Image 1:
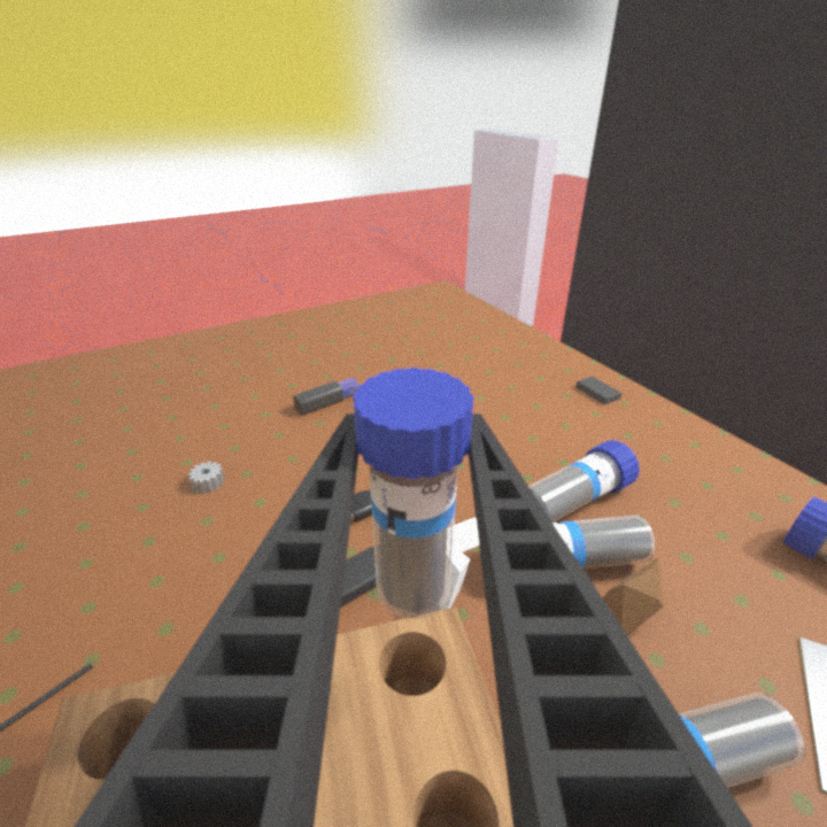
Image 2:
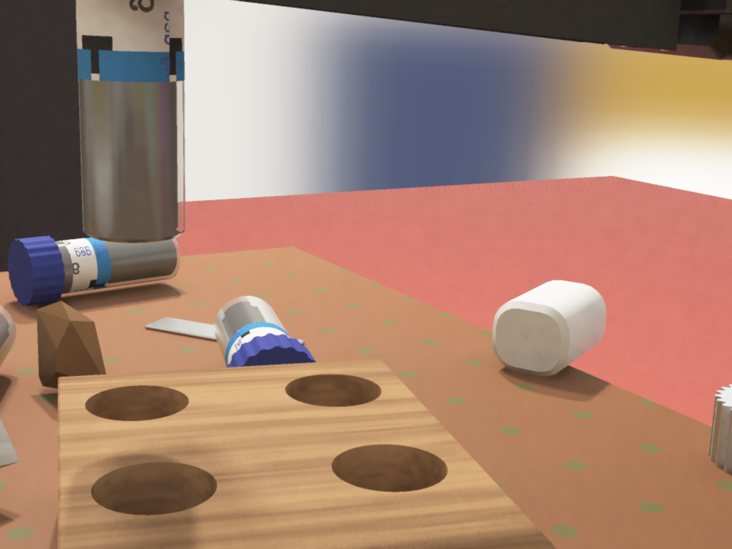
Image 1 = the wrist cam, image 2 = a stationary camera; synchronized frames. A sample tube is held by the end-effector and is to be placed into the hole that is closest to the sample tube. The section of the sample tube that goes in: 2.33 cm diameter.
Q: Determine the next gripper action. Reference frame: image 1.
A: It's lined up and straight, so guide it straight in.
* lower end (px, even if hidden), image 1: (413, 588)
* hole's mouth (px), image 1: (412, 662)
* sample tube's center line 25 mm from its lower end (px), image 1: (413, 533)
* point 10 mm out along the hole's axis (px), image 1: (412, 646)
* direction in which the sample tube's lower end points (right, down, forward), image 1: [0.00, 0.83, 0.55]
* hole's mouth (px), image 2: (137, 402)
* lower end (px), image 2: (134, 233)
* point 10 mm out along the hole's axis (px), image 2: (136, 362)
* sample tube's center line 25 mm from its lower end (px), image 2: (132, 125)
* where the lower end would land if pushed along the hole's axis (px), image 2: (138, 401)
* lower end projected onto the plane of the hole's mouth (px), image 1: (413, 662)

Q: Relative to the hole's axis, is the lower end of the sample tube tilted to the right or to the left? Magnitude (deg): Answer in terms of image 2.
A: 0 deg
